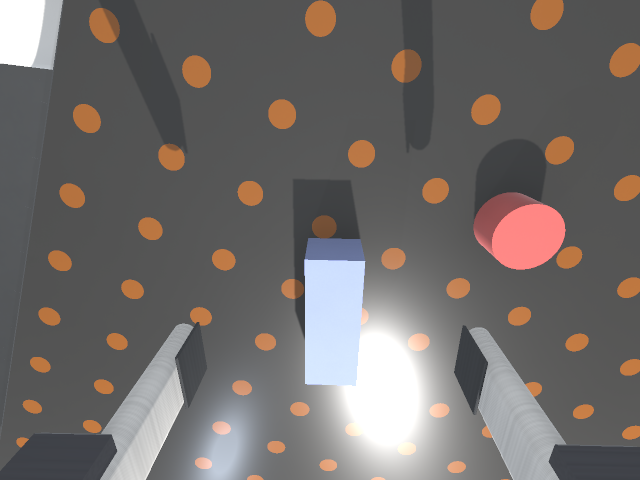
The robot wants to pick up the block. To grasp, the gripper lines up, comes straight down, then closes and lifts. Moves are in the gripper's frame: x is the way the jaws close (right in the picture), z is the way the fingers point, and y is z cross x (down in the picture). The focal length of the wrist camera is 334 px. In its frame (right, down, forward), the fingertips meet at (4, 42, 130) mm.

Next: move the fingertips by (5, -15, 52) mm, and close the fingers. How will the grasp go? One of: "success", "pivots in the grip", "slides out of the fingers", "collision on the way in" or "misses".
success

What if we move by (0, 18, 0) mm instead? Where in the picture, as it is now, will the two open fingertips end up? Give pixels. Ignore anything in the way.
(209, 380) and (451, 384)

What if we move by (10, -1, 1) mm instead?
(229, 343) and (483, 346)
